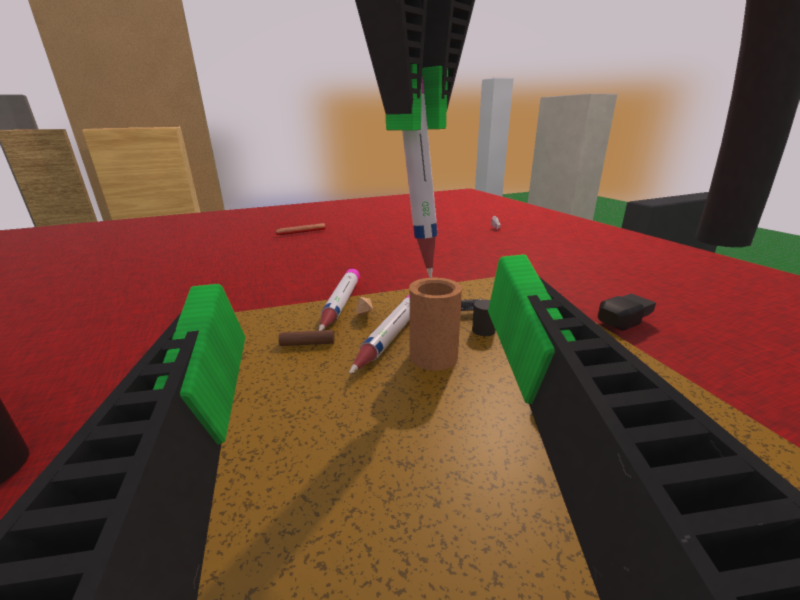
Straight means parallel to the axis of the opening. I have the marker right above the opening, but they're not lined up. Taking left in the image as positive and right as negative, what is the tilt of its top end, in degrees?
7°
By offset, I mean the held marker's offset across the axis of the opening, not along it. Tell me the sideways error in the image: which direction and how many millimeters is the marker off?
Left, 3.2 mm
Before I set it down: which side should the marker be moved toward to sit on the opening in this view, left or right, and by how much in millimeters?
Right, 3.2 millimeters
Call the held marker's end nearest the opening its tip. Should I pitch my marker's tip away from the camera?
Yes.
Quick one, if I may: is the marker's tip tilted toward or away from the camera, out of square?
Toward
